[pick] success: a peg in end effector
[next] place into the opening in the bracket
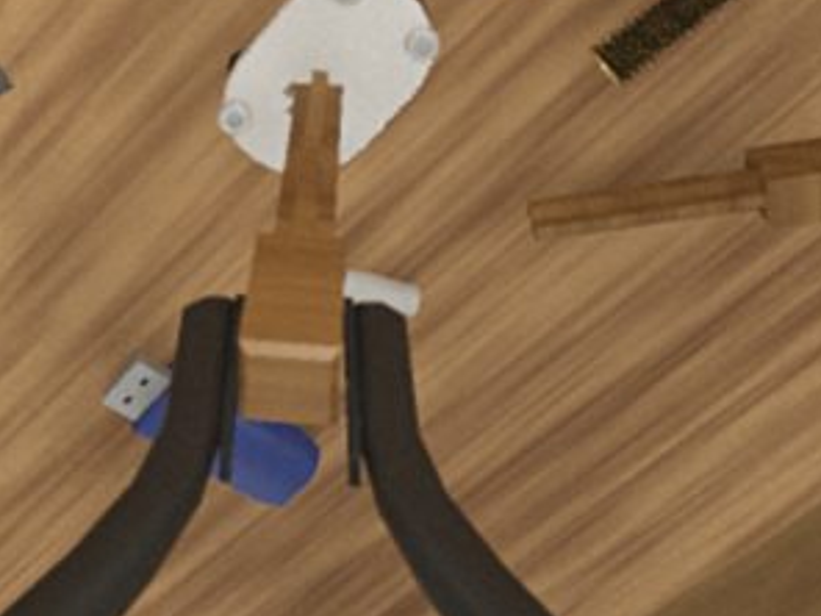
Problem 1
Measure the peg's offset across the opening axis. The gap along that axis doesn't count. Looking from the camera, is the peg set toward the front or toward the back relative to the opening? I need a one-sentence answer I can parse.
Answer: It is set toward the front.
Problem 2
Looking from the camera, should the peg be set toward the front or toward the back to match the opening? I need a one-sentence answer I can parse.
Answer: It should be set toward the back.
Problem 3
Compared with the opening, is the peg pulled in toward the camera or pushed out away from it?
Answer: Pulled in
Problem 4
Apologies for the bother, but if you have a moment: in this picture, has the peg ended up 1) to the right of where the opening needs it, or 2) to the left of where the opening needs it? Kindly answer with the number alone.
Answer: 1
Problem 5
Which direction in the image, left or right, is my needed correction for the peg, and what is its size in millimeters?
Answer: Left, 2.4 mm
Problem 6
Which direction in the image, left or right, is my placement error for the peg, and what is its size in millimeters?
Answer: Right, 2.4 mm
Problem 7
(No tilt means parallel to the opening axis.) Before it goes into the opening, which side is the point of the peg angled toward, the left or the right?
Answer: It's angled toward the right.
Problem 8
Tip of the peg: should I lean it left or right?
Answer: Left.
